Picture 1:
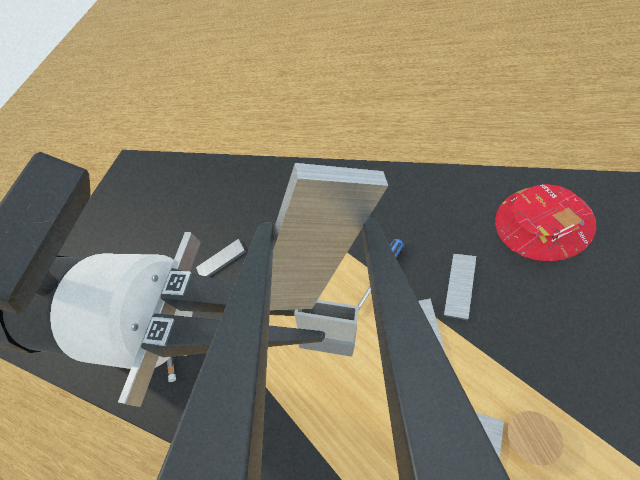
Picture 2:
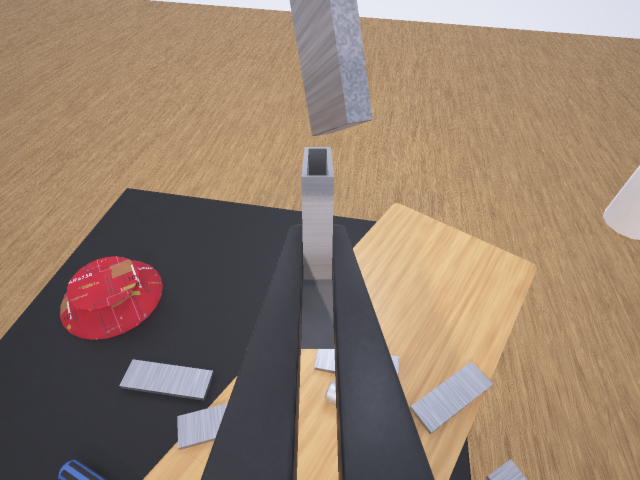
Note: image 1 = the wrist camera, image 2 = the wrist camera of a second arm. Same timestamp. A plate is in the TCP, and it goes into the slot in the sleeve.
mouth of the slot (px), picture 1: (326, 310)
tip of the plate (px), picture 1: (282, 304)
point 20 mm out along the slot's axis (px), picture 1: (326, 296)
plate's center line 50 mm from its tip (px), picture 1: (308, 247)
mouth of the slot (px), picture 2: (317, 160)
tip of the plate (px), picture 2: (338, 129)
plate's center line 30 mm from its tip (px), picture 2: (320, 7)
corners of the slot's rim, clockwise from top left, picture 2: (308, 148), (326, 148), (328, 175), (306, 175)
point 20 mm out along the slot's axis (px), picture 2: (317, 98)
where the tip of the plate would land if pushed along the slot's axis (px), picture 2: (337, 182)
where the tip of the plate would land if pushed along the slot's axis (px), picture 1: (285, 314)

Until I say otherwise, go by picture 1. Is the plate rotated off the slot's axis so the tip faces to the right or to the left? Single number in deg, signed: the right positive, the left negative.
-18

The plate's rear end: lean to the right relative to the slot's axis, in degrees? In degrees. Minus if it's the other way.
18

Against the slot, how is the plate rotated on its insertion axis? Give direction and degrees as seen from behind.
Anticlockwise 19°

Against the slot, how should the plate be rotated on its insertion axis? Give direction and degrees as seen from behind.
Clockwise 19°

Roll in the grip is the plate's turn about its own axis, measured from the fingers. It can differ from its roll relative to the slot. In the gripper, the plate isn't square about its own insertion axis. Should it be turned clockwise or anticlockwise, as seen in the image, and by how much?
clockwise, 8°

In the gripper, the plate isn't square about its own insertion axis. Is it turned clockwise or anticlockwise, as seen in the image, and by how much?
anticlockwise, 8°

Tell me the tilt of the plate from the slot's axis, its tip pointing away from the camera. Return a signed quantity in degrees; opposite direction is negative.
-4

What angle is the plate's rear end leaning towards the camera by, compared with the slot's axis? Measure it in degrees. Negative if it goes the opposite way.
-4
